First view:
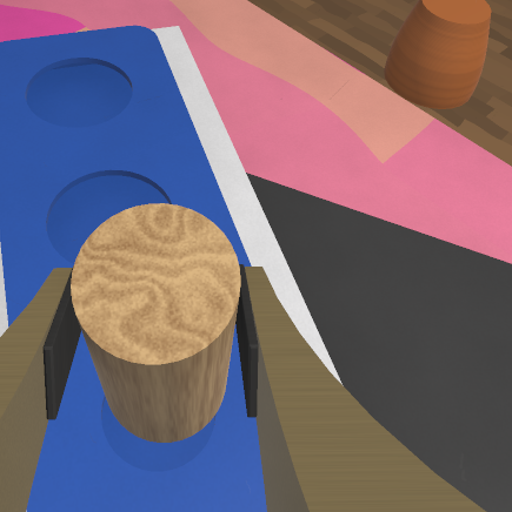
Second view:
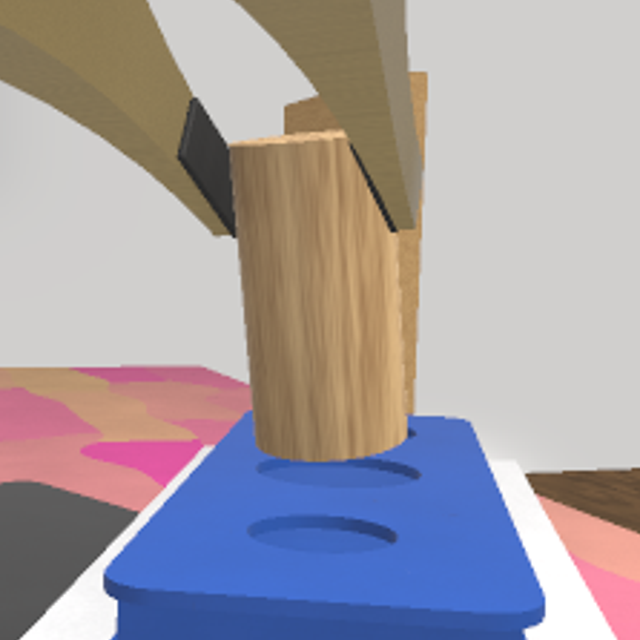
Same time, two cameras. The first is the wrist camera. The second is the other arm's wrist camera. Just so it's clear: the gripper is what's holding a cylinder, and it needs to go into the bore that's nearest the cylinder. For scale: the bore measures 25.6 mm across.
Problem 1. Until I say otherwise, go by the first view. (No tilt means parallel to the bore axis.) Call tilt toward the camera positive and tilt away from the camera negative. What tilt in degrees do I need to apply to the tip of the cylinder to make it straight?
+10°

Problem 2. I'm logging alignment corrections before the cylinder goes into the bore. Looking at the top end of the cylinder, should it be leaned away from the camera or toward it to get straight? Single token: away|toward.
away

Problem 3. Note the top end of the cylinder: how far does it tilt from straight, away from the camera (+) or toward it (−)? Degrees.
-10°

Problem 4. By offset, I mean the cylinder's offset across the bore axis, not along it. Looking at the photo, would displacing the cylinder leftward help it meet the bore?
Yes

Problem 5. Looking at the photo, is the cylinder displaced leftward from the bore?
No

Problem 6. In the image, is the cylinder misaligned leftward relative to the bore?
No

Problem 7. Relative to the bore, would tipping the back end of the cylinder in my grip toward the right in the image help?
Yes

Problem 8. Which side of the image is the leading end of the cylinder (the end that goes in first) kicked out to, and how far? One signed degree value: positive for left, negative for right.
-3°
